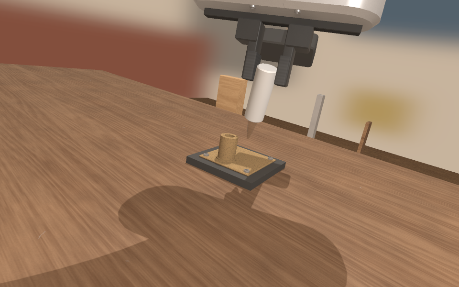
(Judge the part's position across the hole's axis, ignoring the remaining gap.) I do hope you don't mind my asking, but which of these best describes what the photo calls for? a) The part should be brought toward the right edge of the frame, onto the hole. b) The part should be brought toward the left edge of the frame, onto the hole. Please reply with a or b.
b
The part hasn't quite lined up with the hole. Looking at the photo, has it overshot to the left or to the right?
It has overshot to the right.
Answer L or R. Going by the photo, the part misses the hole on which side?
R
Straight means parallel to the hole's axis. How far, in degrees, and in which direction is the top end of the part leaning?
3.9° to the right
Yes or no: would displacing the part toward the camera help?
No
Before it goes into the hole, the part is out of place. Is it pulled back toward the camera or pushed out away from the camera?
Pulled back
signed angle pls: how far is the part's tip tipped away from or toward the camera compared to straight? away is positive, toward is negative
+18.9°
